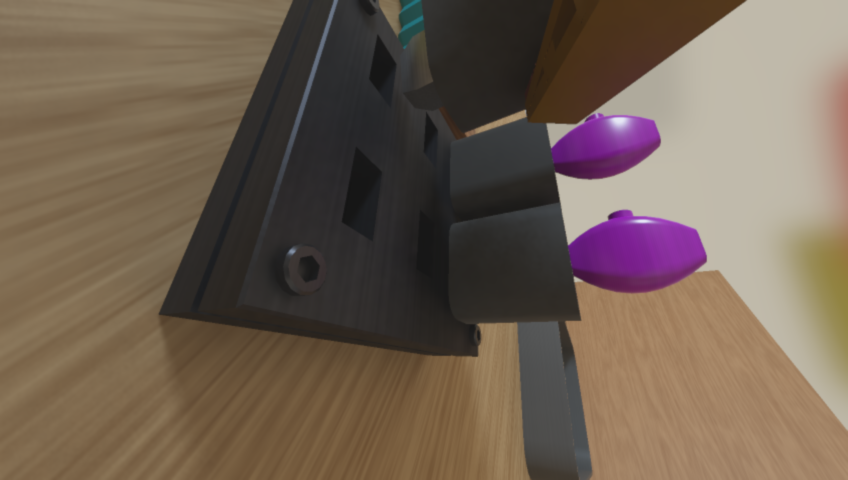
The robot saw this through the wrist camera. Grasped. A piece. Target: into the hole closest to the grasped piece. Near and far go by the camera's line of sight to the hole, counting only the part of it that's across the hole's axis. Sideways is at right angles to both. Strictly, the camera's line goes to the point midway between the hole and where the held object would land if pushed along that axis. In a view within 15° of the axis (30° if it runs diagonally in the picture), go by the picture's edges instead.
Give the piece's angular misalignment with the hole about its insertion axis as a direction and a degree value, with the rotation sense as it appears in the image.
anticlockwise 10 deg

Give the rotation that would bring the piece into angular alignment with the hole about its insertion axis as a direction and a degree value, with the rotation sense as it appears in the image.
clockwise 10 deg

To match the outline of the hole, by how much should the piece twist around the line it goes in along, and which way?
Clockwise, 10°.

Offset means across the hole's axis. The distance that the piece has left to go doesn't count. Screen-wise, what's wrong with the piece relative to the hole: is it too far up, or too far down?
It's too far down on the screen.

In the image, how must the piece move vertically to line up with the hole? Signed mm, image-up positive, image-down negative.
+4 mm

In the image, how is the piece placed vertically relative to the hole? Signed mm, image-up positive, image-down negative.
-4 mm

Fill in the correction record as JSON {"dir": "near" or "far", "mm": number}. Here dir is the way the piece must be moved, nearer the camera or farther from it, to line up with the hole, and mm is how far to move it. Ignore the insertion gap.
{"dir": "near", "mm": 2}

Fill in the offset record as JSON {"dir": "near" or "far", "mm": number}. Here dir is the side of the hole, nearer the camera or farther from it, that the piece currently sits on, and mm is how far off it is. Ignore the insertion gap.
{"dir": "far", "mm": 2}

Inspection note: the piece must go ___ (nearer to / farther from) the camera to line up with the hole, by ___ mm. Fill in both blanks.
Nearer to, 2 mm

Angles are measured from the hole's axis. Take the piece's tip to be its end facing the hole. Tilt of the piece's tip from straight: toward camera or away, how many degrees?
Toward, 2°
